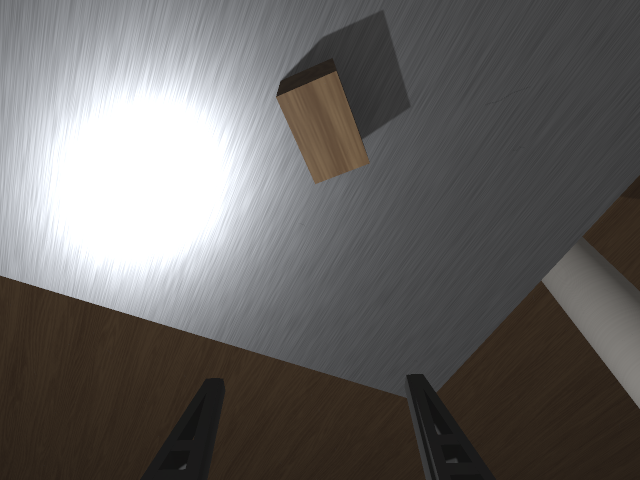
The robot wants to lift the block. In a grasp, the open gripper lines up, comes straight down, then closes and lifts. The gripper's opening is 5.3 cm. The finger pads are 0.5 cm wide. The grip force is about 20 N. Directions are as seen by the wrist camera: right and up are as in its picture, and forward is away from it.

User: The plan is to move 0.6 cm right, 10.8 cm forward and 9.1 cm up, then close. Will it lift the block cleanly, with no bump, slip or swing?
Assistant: Yes.

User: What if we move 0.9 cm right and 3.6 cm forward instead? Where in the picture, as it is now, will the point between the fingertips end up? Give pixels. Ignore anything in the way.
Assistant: (340, 349)

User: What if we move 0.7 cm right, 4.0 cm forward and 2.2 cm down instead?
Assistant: (333, 403)
